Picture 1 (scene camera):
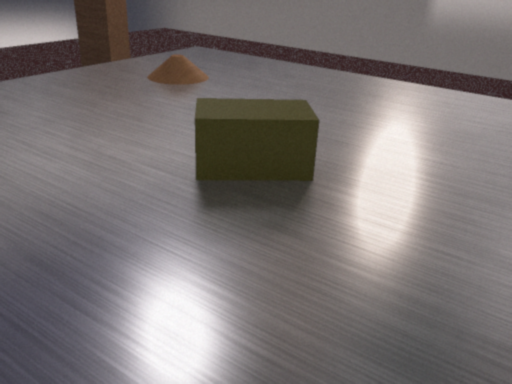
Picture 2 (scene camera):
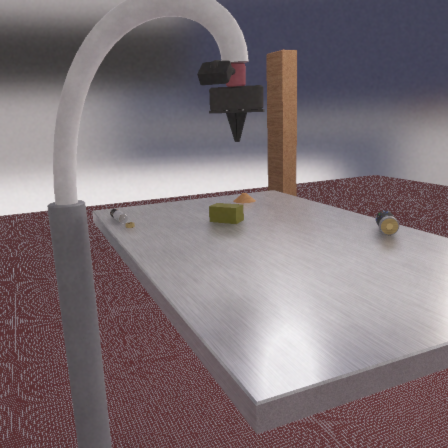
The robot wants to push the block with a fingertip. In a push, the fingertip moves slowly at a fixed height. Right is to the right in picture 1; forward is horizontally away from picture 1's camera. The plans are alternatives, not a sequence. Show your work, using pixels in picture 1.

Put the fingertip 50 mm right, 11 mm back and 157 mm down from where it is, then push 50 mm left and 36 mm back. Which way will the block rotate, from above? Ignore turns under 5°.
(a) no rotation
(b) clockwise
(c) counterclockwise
Center of mass: (253, 138)
Path: (334, 136) to (257, 154)
Looking along the push, its line passes 1 mm right of the center of mass.
That leaves almost no lever to turn it.
Answer: a

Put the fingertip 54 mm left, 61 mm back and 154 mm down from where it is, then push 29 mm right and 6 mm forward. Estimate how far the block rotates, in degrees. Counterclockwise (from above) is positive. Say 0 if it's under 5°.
Center of mass: (253, 138)
Path: (157, 155) to (212, 153)
The line of the push goes through the center of mass.
That leaves almost no lever to turn it.
Answer: 0

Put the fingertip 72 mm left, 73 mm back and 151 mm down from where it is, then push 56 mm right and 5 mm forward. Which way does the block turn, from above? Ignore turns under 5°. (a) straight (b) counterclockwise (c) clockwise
Center of mass: (253, 138)
Path: (116, 157) to (225, 158)
Looking along the push, its line passes 17 mm right of the center of mass.
Pushing on the right turns it counterclockwise.
Answer: b

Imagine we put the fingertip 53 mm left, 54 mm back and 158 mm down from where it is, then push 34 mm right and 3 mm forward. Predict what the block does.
Center of mass: (253, 138)
Path: (160, 159) to (221, 159)
The line of the push goes through the center of mass.
That leaves almost no lever to turn it.
Answer: It slides along with almost no turn.

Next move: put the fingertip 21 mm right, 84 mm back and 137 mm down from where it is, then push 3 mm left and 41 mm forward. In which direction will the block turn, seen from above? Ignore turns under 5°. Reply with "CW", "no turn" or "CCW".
Center of mass: (253, 138)
Path: (302, 147) to (289, 120)
Looking along the push, its line passes 20 mm right of the center of mass.
Pushing on the right turns it counterclockwise.
Answer: CCW

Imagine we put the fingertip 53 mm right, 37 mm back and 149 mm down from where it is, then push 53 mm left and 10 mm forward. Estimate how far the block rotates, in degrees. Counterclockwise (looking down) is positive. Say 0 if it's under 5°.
Center of mass: (253, 138)
Path: (348, 139) to (256, 130)
Looking along the push, its line passes 23 mm right of the center of mass.
Pushing on the right turns it counterclockwise.
Answer: 40

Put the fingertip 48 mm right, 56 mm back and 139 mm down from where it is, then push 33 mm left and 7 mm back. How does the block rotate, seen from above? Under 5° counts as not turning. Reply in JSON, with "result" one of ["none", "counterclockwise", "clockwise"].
Center of mass: (253, 138)
Path: (347, 135) to (286, 136)
Looking along the push, its line passes 16 mm left of the center of mass.
Pushing on the left turns it clockwise.
Answer: {"result": "clockwise"}
